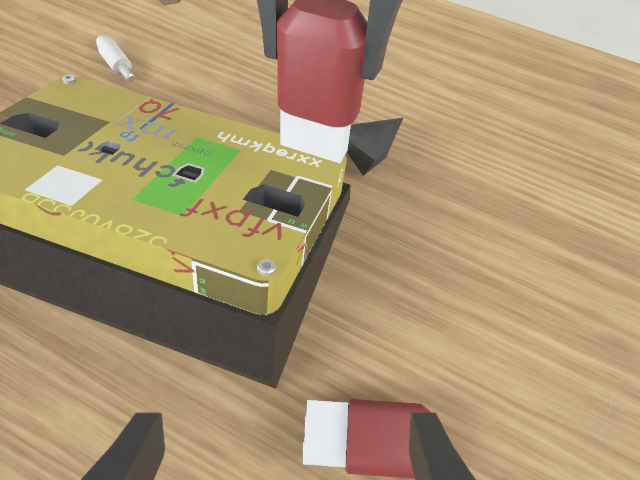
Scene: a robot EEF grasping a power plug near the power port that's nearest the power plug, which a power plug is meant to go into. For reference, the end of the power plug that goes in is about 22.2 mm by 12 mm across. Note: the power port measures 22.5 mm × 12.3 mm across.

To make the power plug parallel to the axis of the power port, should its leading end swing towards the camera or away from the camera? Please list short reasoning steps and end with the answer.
If it were straight, the power plug would be seen about 58° from end-on
It's seen about 49° from end-on
Its tail end leans 58 - 49 = 9° towards the camera, so its leading end points away from the camera
So: towards

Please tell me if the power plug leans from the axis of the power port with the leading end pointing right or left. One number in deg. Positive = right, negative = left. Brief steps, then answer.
Leading end at [316, 143]
30 mm back along its center line: [321, 68]
If it were straight, that would be at [326, 61]
The difference has a component of 4.1 px left
At about 3.26 px/mm, that's 4.1 / 3.26 = 1.3 mm
Its tail end leans asin(1.3 / 30) = 2° that way, so its leading end points right
So: 2

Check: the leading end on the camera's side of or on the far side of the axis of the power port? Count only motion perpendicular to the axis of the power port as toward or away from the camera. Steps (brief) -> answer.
Leading end at [316, 143], power port at [276, 198]
Gap along the axis ≈ 25.4 mm
Pushed straight in, it lands at [309, 200]
Its miss has a component of 1.7 px away from the camera
Scale that way ≈ 1.64 px/mm
Offset = 1.7 / 1.64 = 1.0 mm
So: far side

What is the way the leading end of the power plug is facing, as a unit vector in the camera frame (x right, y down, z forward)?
[-0.06, 0.61, 0.79]

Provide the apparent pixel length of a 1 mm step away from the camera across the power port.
1.7

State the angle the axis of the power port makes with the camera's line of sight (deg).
51°
